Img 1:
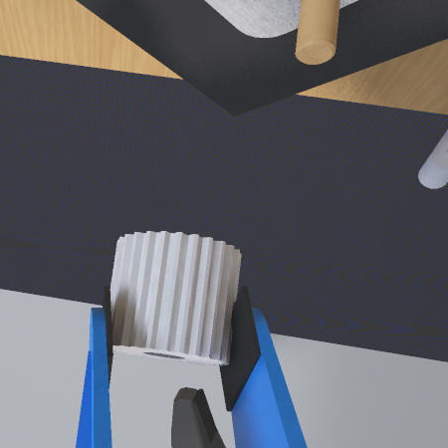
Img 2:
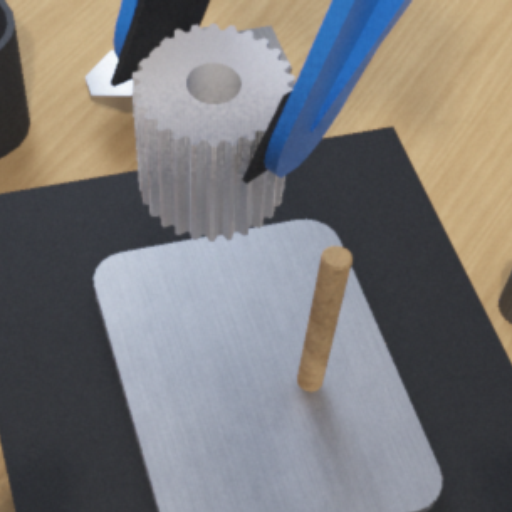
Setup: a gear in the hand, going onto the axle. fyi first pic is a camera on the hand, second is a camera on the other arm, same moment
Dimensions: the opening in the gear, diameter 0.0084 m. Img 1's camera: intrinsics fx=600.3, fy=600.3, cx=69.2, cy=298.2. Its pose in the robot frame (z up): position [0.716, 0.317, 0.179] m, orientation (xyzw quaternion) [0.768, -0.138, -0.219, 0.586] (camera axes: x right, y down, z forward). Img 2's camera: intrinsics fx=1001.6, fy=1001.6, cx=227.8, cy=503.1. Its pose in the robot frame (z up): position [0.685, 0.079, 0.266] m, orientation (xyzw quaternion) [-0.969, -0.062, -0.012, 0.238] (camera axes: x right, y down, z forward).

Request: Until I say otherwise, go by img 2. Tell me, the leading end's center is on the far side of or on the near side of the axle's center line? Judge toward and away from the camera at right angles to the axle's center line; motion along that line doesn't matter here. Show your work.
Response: Img 2: leading end at (211, 182), axle at (337, 256)
Img 1: leading end at (178, 249), axle at (314, 54)
Let g be the gap along the axis, d the offset away from img 2's camera, and s the offset to the right in img 2
s ≈ -25.1 mm
In img 2 it looks 7.8 mm out along the axis: 0.67 g + 0.74 d + 0.07 s = 7.8
In img 1 it looks 35.6 mm out along the axis: 0.81 g - 0.58 d - 0.09 s = 35.6
Solving: g = 30.6 mm, d = -14.8 mm
So: near side
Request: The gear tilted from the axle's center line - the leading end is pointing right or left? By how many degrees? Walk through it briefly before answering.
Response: Leading end at (211, 182)
20 mm back along its center line: (213, 92)
If it were straight, that would be at (216, 86)
The difference has a component of 1.9 px left
At about 6.51 px/mm, that's 1.9 / 6.51 = 0.3 mm
Its tail end leans asin(0.3 / 20) = 1° that way, so its leading end points right
So: right, 1 deg
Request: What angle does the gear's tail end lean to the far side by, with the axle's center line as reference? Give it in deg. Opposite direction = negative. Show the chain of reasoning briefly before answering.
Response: If it were straight, the gear would be seen about 45° from end-on
It's seen about 41° from end-on
Its tail end leans 45 - 41 = 4° to the near side, so its leading end points to the far side
So: -4
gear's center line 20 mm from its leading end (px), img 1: (165, 346)
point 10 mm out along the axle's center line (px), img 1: (309, 106)
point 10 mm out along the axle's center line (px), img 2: (344, 221)
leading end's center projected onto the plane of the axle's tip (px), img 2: (206, 296)
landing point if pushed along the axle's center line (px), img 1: (197, 115)
